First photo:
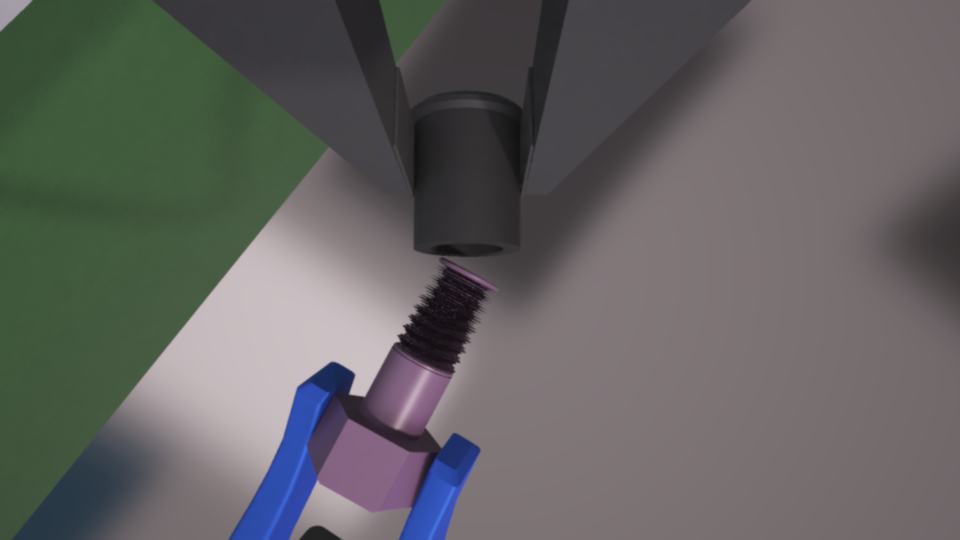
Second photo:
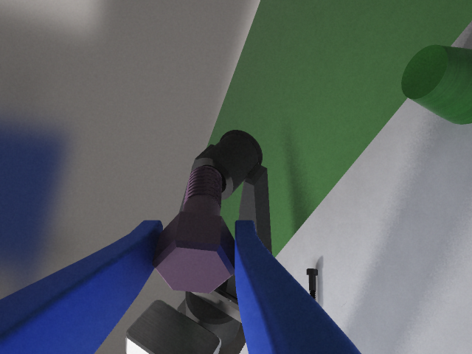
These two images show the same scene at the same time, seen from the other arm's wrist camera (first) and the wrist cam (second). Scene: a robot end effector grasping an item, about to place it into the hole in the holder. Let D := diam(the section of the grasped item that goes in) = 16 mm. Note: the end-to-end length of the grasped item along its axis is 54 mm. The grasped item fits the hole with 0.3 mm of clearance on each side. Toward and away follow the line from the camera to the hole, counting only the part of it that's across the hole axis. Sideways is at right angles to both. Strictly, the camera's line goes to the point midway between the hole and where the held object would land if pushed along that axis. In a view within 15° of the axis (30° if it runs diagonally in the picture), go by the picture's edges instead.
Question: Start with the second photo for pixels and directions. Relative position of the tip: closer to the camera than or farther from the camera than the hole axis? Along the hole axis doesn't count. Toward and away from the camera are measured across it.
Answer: closer

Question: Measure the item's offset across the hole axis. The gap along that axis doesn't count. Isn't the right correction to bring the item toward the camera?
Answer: No

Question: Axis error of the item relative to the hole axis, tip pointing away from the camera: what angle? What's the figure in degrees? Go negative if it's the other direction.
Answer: 19

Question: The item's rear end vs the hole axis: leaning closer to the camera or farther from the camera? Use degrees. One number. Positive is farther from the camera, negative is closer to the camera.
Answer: -19

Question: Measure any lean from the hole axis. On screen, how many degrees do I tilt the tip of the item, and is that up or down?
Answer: 22°, down

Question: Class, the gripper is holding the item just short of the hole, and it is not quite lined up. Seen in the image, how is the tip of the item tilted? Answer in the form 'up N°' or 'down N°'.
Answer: up 22°
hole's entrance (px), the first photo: (467,249)
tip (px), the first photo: (470,272)
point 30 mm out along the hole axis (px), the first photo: (466,384)
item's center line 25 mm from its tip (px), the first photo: (418,368)
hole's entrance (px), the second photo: (211,179)
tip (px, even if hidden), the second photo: (205,178)
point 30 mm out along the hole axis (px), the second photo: (174,215)
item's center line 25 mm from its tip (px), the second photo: (201,213)
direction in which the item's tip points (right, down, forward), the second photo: [0.00, -0.56, 0.83]
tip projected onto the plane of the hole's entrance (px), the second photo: (211,173)
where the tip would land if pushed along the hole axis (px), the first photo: (470,251)
